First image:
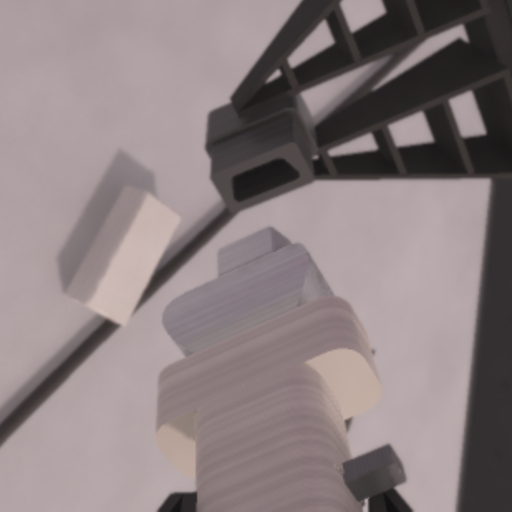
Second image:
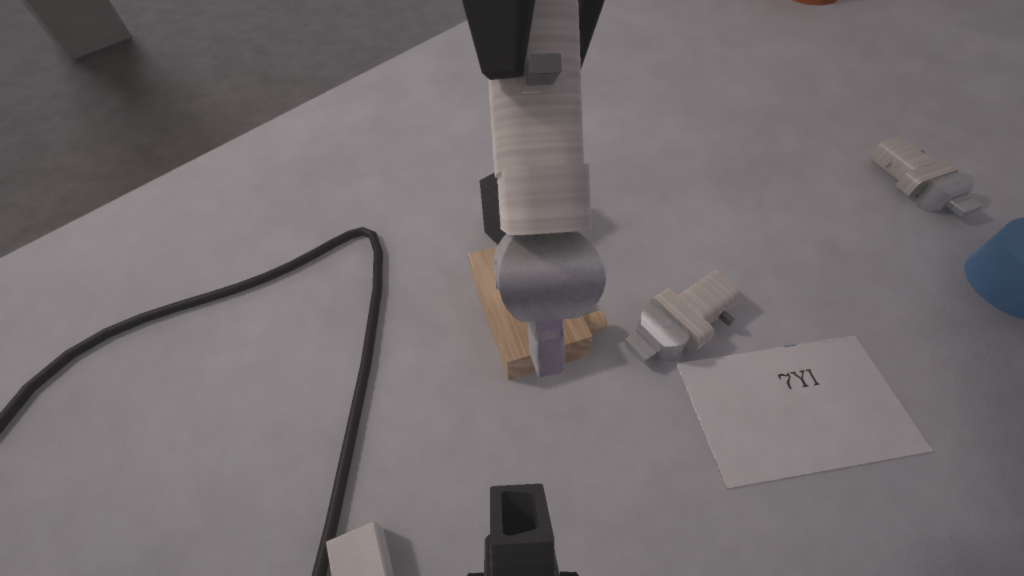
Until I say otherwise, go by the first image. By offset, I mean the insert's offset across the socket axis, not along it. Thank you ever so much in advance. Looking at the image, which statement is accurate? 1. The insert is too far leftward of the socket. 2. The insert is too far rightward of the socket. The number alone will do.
1
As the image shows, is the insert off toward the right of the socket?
No
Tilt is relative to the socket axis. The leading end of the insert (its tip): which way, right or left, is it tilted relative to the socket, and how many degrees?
Left, 3.8°
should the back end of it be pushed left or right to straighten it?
left
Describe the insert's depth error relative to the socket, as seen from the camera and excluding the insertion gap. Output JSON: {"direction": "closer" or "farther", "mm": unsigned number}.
{"direction": "closer", "mm": 5.3}
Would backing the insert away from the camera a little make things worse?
No
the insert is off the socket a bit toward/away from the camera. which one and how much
toward, 5.3 mm
